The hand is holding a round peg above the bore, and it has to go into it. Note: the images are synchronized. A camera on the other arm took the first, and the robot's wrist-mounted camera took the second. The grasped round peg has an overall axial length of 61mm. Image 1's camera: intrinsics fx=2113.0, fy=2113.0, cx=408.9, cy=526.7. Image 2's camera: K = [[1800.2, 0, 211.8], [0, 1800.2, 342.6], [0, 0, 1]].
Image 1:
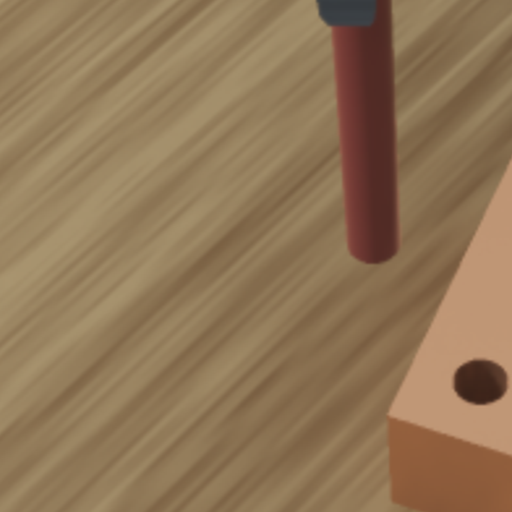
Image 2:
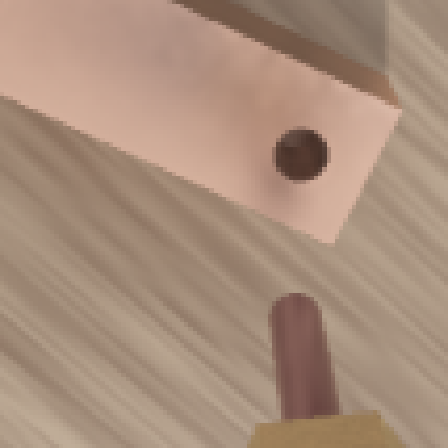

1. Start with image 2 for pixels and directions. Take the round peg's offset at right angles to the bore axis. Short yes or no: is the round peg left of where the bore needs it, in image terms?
Yes
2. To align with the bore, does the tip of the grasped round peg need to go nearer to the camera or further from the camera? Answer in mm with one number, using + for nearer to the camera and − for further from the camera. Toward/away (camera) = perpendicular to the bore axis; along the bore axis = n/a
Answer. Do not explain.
+11.5
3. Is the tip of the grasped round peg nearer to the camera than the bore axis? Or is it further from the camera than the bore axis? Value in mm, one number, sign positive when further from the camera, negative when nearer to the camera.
+11.5
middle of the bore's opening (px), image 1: (480, 381)
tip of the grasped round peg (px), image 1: (373, 242)
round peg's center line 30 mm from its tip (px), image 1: (363, 49)
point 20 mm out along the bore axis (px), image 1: (482, 277)
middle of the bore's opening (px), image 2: (301, 155)
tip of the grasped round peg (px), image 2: (295, 318)
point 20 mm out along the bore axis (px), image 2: (309, 200)
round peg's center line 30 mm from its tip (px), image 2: (313, 426)
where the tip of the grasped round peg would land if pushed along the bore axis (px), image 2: (287, 249)
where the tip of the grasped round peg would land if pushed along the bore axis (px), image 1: (380, 377)
